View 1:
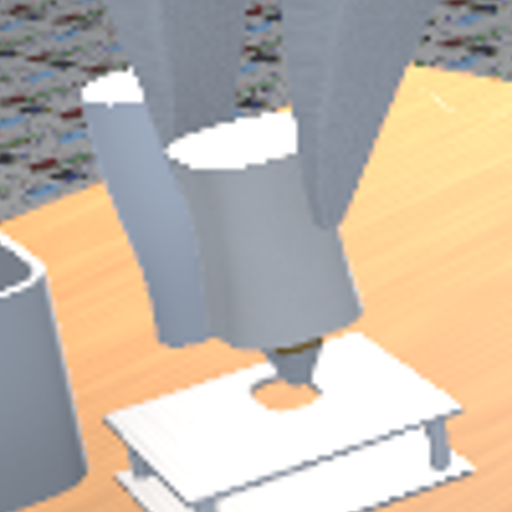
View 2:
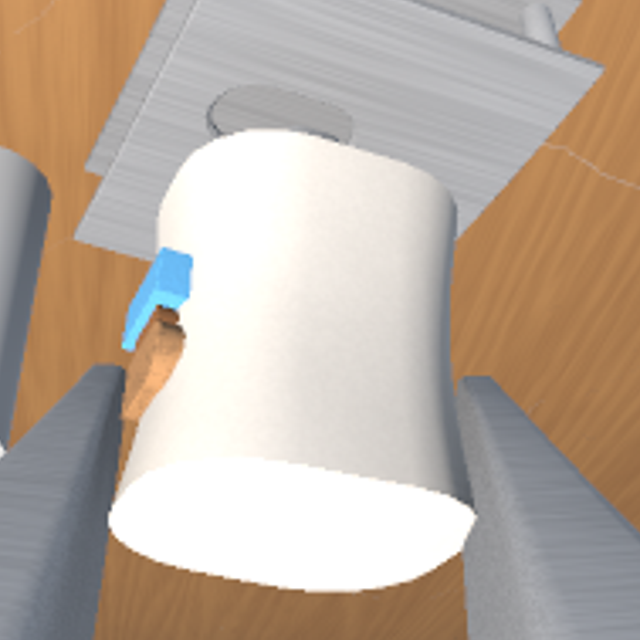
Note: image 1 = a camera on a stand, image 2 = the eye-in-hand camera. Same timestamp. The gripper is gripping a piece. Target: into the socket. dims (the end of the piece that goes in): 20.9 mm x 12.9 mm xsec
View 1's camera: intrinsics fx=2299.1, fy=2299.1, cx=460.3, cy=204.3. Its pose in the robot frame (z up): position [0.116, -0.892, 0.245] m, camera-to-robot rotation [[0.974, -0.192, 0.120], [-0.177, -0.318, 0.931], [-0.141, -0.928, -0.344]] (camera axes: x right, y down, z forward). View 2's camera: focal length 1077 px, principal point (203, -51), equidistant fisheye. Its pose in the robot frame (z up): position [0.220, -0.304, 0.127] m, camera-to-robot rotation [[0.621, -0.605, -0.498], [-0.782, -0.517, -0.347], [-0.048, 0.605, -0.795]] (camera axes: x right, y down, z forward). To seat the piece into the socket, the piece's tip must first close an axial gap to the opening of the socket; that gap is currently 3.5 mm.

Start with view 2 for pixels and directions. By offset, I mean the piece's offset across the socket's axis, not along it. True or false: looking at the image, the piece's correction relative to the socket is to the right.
False
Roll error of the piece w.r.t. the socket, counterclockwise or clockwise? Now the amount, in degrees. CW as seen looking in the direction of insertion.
3° counterclockwise
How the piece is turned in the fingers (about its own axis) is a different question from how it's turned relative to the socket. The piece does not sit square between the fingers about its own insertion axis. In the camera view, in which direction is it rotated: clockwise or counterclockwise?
Clockwise
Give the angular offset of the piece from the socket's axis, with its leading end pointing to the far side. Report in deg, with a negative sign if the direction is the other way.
1
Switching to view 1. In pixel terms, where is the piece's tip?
(297, 379)
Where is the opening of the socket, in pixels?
(285, 391)
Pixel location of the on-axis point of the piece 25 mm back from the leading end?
(277, 283)
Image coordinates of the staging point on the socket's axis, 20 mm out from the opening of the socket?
(271, 316)
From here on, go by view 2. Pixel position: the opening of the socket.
(282, 128)
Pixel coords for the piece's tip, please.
(309, 142)
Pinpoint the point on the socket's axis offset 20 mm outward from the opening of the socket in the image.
(282, 236)
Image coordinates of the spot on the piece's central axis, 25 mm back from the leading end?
(304, 281)
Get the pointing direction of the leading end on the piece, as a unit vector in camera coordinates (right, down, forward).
[0.10, -0.59, 0.80]
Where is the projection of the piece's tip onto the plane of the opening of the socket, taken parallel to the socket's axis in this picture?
(309, 124)
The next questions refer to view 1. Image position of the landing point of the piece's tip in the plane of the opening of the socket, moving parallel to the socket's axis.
(299, 392)
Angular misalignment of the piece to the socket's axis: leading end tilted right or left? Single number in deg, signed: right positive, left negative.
1
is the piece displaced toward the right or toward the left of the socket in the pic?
toward the right
